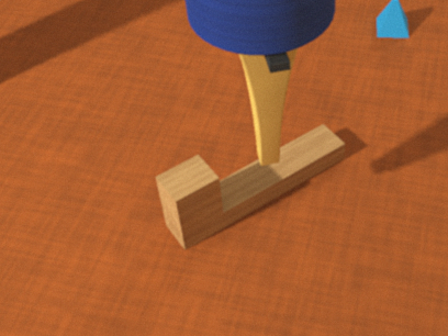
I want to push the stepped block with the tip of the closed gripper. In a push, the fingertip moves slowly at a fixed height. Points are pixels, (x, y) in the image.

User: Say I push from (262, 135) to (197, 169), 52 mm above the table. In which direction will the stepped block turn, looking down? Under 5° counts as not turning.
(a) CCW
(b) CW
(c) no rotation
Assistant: c
